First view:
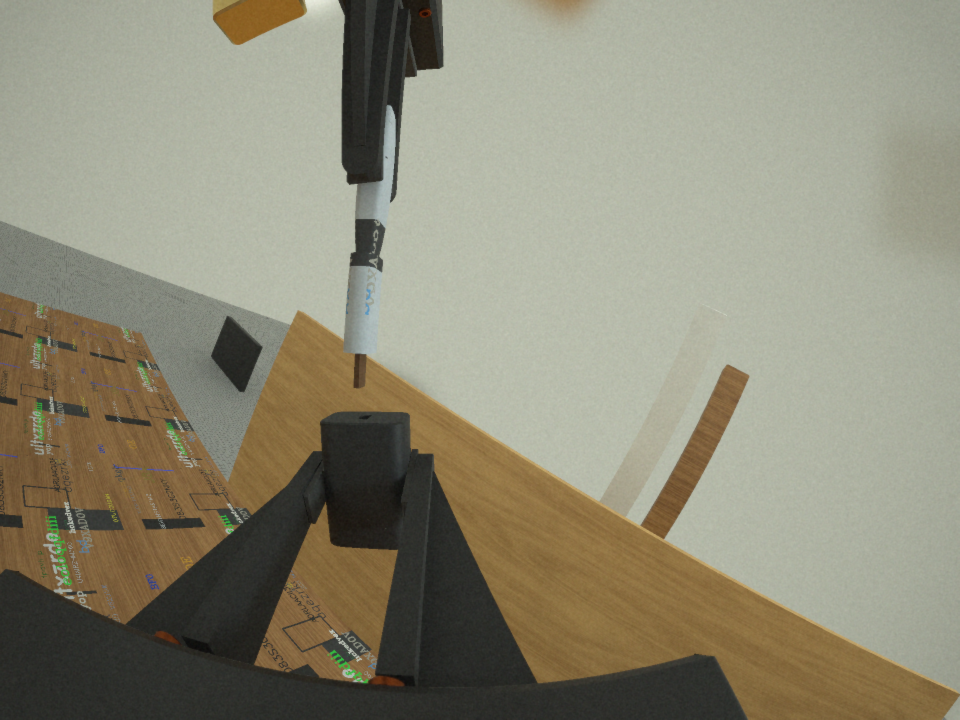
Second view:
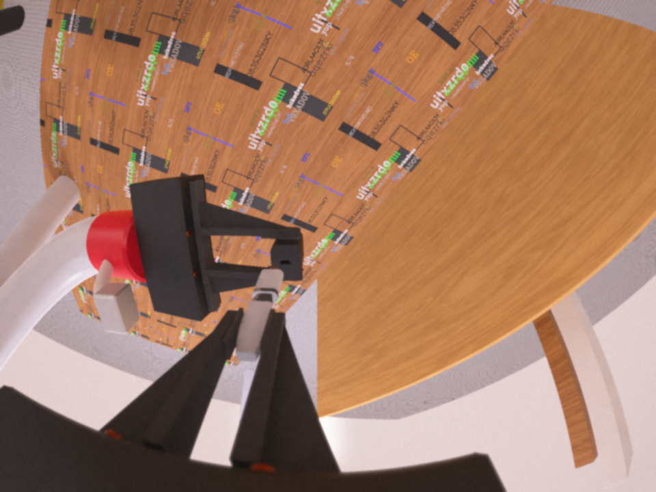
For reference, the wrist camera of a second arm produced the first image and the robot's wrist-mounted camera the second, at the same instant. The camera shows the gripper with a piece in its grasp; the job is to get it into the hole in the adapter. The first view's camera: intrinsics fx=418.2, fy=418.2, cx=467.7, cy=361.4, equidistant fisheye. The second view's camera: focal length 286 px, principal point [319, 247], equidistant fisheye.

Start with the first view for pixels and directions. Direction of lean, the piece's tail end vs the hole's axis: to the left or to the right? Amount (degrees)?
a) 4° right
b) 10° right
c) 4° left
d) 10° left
a
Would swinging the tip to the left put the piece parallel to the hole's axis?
no
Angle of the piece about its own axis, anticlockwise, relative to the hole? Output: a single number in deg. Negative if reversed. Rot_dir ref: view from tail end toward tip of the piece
-2
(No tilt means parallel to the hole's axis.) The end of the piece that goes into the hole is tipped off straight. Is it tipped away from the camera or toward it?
away
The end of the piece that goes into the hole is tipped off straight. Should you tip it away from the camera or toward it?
toward
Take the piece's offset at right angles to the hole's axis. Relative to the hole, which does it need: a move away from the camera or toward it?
away
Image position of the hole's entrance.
[364, 417]
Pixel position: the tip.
[358, 387]
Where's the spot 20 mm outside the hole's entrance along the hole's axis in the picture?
[363, 347]
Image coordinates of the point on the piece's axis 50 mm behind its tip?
[372, 205]
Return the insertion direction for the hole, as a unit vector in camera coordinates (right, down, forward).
[0.00, 1.00, 0.04]
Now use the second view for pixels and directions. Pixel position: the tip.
[274, 267]
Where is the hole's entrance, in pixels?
[285, 262]
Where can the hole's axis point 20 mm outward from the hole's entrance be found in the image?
[281, 274]
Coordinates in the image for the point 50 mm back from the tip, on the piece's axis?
[259, 313]
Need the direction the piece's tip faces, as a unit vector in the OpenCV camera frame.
[0.00, -0.37, 0.93]
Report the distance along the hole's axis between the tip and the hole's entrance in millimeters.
9.2 mm
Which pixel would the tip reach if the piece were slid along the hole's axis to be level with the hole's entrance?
[276, 262]
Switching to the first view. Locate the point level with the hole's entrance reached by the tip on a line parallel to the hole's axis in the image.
[359, 420]
